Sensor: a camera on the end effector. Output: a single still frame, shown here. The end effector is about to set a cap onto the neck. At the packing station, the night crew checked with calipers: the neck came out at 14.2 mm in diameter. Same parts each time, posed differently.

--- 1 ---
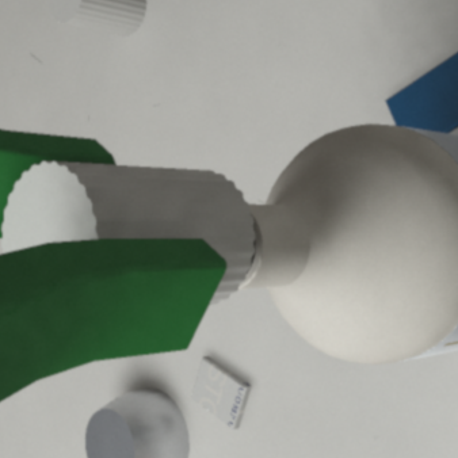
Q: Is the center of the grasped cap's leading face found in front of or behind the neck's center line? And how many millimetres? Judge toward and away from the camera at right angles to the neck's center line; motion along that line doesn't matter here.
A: 0 mm
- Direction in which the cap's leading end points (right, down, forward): [0.70, -0.02, 0.71]

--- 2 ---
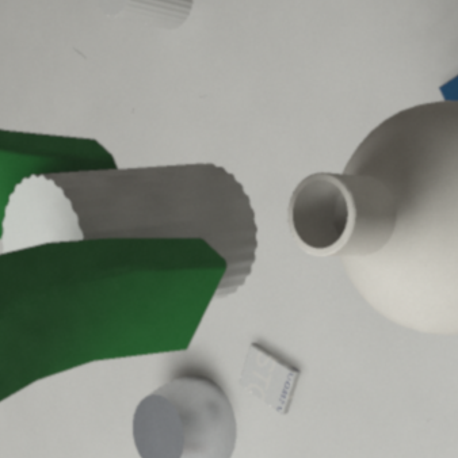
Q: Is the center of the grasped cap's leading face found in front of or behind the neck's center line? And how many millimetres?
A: Behind, 6 mm
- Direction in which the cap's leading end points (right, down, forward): [0.76, -0.11, 0.64]

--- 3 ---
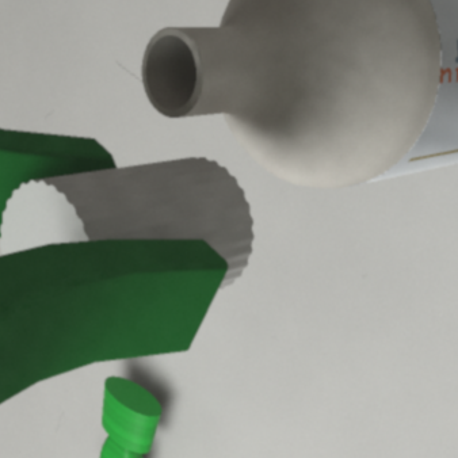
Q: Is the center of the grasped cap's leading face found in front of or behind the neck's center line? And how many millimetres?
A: In front, 3 mm
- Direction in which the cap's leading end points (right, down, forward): [0.72, -0.17, 0.68]

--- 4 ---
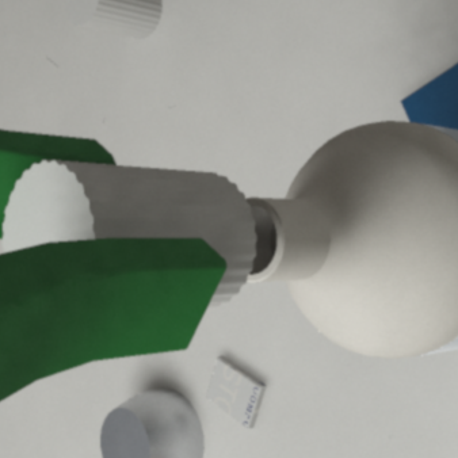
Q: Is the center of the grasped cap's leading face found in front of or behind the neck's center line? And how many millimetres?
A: 0 mm
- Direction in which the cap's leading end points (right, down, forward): [0.72, 0.00, 0.69]

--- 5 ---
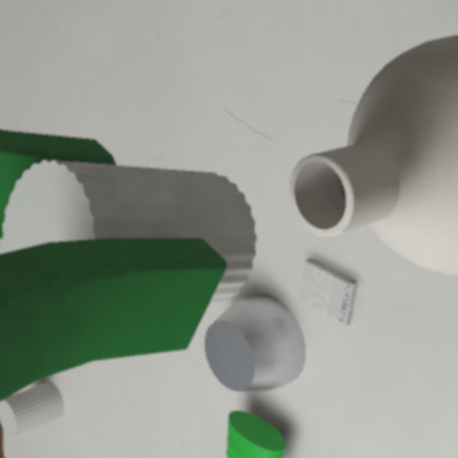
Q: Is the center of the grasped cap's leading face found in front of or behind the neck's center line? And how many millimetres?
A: Behind, 5 mm
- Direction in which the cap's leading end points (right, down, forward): [0.72, 0.00, 0.69]

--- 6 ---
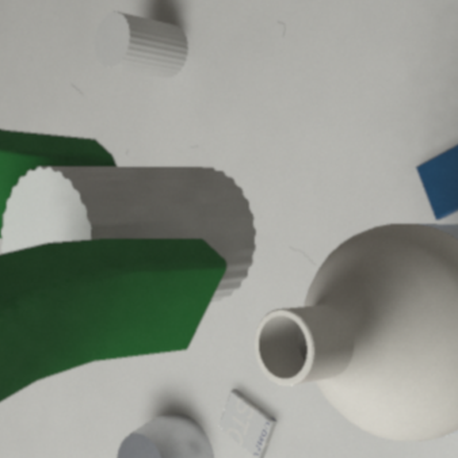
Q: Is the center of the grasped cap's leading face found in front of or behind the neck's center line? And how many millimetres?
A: In front, 8 mm
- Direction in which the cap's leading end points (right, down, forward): [0.73, -0.06, 0.69]

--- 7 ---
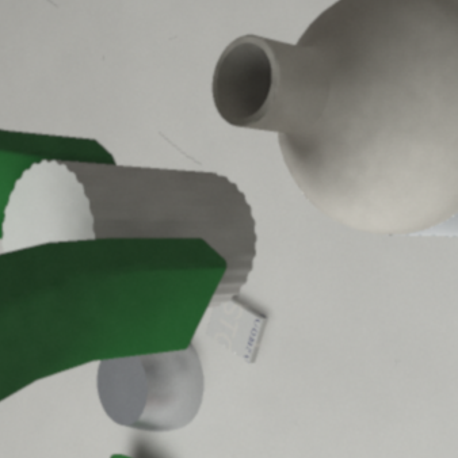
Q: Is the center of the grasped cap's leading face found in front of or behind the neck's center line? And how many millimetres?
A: Behind, 3 mm
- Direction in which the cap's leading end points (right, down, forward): [0.72, 0.00, 0.69]
